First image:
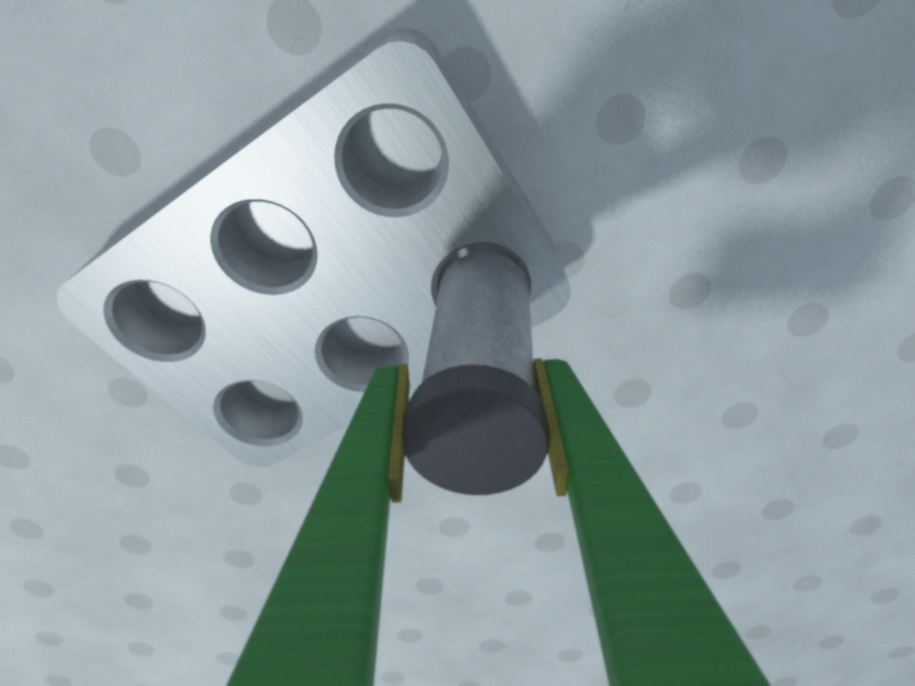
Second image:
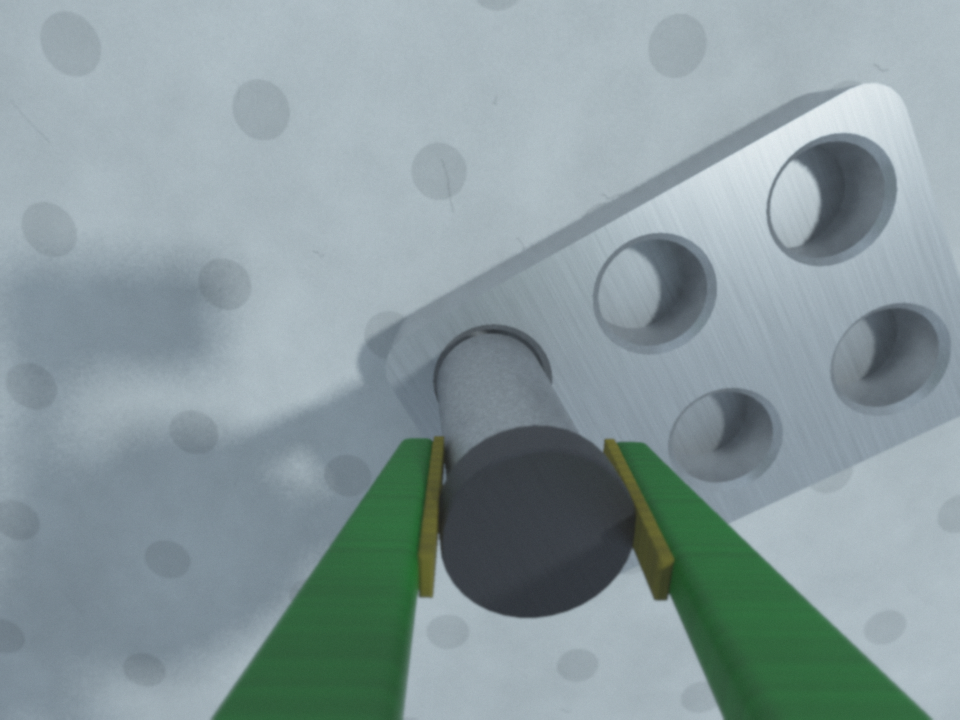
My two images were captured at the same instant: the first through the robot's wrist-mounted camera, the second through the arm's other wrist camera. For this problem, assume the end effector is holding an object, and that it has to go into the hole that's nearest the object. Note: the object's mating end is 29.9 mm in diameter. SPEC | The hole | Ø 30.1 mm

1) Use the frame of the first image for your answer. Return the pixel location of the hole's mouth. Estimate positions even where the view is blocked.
[481, 288]
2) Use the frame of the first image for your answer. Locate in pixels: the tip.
[484, 290]
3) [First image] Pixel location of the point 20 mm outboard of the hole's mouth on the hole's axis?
[484, 319]
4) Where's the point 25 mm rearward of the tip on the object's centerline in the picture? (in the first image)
[481, 331]
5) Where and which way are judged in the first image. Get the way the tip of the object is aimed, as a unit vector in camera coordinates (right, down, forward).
[0.07, -0.56, 0.82]
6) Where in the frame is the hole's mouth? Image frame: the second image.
[492, 381]
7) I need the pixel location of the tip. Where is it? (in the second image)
[489, 382]
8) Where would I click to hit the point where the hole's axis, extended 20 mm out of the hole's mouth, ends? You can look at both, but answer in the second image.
[495, 409]
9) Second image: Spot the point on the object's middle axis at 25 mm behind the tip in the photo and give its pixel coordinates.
[501, 419]
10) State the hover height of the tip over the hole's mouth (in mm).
1
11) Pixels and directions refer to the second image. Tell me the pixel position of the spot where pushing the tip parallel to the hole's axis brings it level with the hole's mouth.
[489, 381]
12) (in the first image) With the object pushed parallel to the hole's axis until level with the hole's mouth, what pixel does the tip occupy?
[484, 288]
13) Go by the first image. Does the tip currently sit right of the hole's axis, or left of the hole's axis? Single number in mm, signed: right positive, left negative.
+1
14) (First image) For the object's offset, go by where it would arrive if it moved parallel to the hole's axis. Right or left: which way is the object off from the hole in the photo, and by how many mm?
Right, 1 mm
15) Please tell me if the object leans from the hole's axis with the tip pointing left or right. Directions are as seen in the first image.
Right
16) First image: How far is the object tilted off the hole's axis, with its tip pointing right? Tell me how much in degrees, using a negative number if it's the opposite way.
+5
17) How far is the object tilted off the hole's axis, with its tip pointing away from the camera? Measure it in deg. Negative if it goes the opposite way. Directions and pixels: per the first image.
+1
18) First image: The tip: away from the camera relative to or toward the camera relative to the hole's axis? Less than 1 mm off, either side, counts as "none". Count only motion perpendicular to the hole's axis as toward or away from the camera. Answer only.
none
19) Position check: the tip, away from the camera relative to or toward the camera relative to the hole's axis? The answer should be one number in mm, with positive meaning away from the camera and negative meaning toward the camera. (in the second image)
0
